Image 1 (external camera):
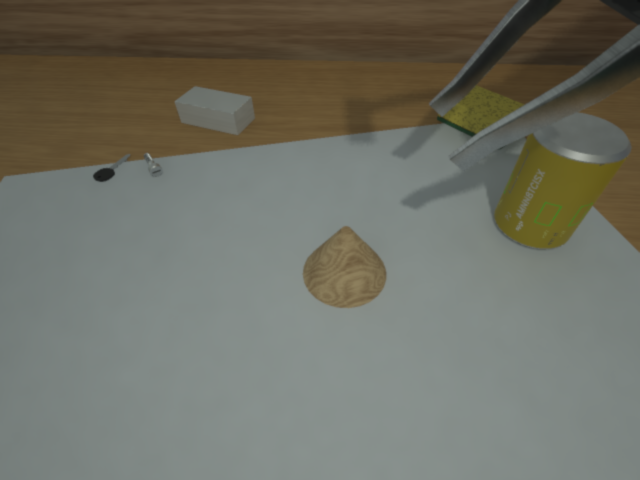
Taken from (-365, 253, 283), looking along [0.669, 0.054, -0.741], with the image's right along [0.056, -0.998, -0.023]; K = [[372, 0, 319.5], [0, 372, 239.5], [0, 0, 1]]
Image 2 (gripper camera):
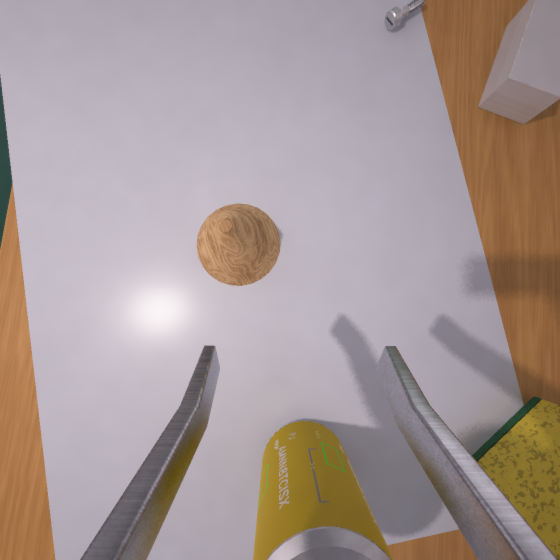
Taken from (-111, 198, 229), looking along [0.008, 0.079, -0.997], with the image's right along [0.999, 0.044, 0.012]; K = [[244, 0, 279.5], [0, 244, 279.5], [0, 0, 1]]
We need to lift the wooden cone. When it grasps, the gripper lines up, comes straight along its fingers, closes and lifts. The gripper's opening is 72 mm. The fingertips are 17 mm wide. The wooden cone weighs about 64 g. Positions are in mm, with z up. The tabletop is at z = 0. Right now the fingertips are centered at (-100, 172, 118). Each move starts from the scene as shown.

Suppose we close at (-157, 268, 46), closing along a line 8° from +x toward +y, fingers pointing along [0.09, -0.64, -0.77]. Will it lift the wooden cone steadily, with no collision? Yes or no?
No

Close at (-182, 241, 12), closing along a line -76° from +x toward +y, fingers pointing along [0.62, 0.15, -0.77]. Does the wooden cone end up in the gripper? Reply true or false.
false

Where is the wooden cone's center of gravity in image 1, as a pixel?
(344, 261)

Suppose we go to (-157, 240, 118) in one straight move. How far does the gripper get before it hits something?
All the way

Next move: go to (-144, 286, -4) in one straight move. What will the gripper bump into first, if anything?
The wooden cone
